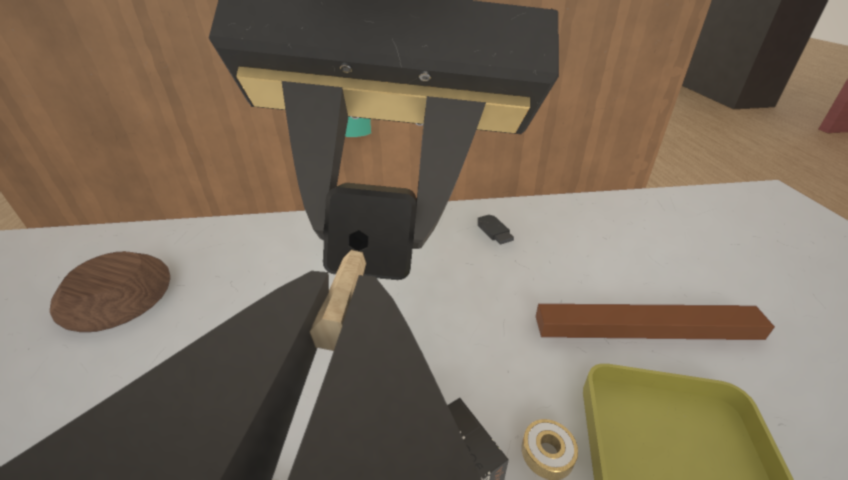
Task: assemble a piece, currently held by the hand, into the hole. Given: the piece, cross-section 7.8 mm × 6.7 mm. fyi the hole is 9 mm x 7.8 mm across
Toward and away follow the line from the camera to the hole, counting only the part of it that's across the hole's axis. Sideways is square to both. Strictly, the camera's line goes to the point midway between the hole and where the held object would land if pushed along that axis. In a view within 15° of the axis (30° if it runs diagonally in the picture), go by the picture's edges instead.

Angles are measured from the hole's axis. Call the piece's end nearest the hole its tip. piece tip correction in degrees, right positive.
2
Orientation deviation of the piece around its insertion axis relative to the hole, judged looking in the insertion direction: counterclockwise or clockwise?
counterclockwise
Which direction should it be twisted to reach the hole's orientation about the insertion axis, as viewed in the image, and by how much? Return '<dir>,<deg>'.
clockwise,22
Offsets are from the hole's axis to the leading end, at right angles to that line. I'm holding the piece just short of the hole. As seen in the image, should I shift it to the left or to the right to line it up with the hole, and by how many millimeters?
To the left, 2.4 mm
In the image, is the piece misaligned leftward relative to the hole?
No
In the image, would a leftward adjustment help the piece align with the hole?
Yes
